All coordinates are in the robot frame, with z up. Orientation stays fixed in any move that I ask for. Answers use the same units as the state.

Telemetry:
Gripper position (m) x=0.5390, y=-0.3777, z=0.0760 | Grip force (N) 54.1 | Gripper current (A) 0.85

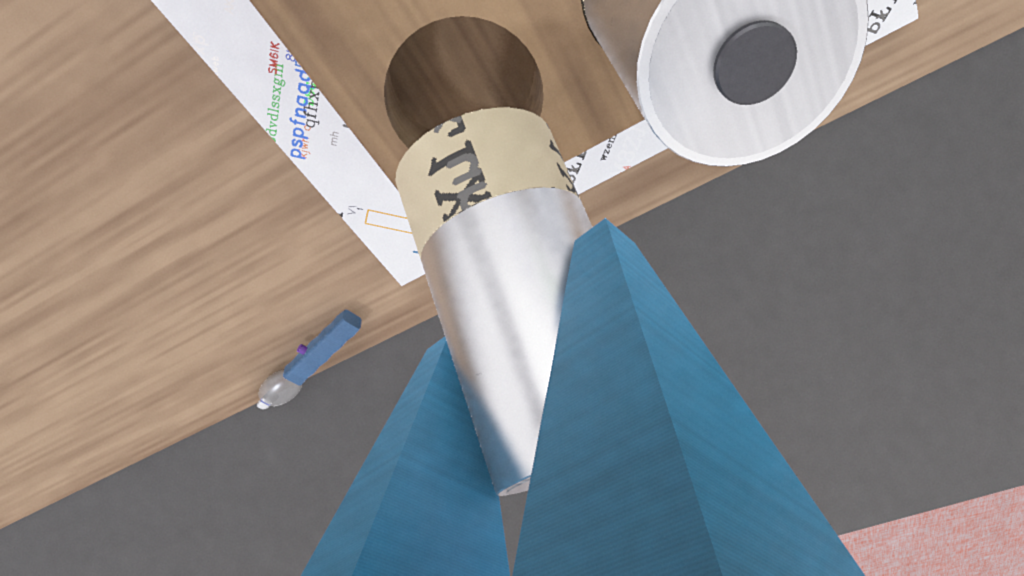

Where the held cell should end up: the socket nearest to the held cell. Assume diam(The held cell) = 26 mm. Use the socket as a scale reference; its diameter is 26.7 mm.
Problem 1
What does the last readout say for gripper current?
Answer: 0.85 A
